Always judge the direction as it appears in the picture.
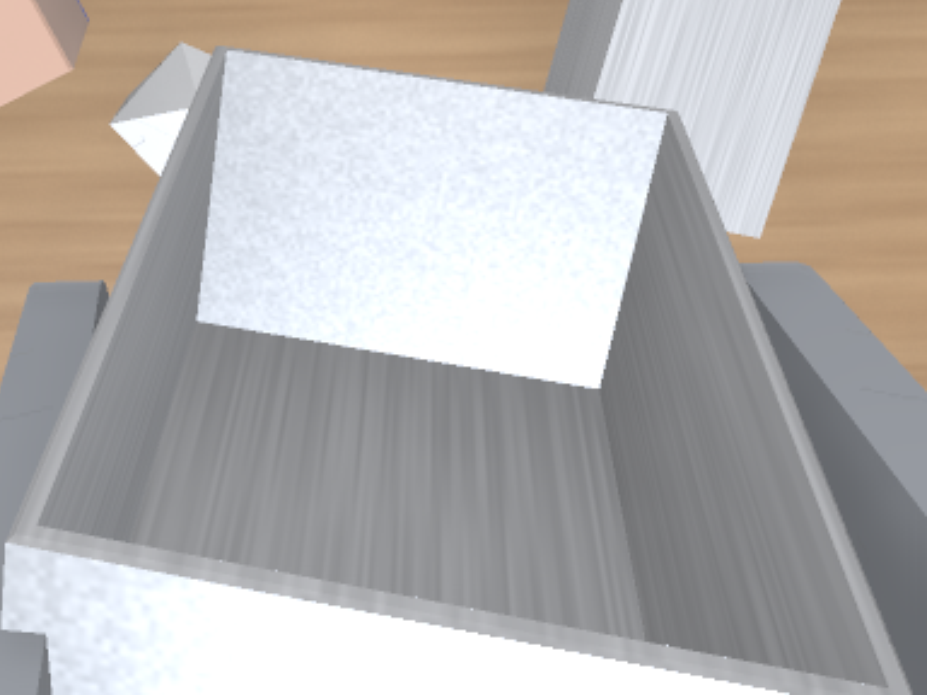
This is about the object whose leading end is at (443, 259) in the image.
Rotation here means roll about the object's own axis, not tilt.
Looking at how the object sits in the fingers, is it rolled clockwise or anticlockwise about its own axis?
Clockwise
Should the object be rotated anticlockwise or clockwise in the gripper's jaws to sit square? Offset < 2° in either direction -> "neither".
Anticlockwise
